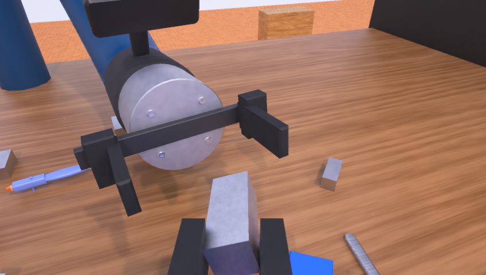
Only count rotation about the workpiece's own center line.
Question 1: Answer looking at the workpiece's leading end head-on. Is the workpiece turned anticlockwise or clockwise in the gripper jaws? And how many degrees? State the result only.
clockwise, 16.0 deg
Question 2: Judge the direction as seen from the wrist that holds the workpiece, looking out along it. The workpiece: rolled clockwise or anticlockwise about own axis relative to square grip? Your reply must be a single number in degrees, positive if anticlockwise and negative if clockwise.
+16.0
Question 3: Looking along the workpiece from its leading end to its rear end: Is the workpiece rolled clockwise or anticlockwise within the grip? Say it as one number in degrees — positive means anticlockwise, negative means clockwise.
-16.0
